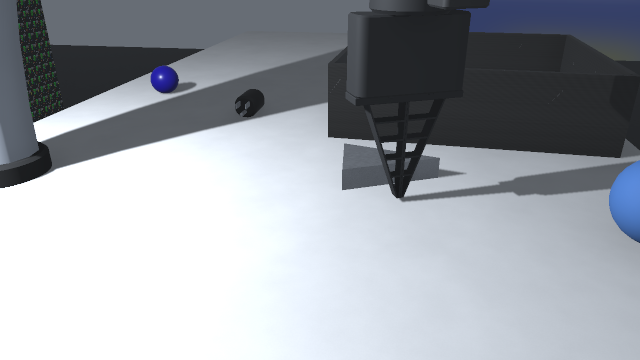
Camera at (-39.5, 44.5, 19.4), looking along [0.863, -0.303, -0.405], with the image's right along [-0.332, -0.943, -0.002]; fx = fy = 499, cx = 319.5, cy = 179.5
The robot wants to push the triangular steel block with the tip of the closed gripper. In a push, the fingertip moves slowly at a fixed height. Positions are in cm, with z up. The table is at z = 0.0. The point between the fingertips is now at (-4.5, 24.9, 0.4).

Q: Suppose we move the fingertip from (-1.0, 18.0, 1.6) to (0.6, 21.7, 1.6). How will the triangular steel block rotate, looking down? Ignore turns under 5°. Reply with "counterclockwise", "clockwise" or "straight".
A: clockwise
